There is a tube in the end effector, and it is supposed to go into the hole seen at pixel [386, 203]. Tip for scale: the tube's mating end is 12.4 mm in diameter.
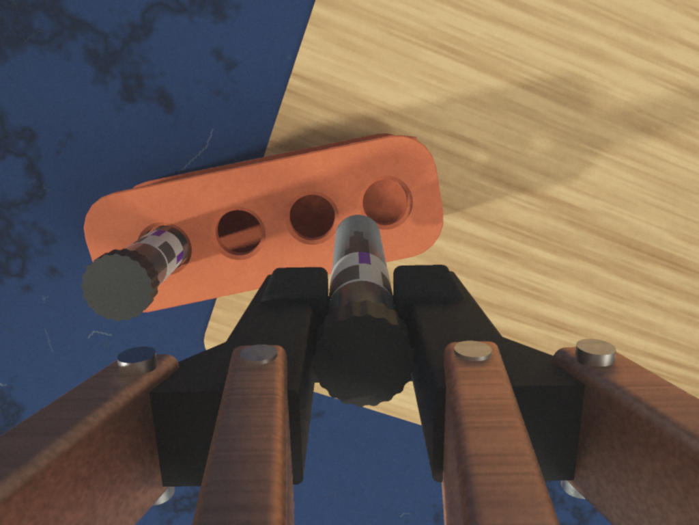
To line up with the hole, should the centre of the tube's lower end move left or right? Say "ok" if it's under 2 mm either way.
right
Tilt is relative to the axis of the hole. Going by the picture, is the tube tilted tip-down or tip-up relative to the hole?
tip-up
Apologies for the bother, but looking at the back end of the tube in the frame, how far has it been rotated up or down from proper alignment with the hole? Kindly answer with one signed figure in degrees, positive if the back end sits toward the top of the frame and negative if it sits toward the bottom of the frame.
-4°
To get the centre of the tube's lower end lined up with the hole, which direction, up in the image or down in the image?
up
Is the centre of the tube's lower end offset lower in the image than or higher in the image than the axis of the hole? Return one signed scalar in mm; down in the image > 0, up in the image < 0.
7.3
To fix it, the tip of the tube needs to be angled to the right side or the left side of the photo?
It needs to be angled to the left side.
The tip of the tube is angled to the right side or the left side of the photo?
It is angled to the right side.
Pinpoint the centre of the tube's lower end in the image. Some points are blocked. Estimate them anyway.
[357, 236]
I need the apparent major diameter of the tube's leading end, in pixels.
41
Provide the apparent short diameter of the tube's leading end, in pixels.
39
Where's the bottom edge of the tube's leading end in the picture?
[357, 255]
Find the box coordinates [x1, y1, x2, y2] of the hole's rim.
[363, 179, 408, 225]
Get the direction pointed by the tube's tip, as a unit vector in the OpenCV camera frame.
[0.00, -0.30, 0.95]
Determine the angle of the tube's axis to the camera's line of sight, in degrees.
15
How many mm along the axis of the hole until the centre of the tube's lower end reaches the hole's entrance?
Unclear when looking along the axis: about 8 to 26 mm. A side view would settle it.
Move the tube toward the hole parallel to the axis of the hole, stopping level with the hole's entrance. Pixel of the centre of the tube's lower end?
[354, 227]
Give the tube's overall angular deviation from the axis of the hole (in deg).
5
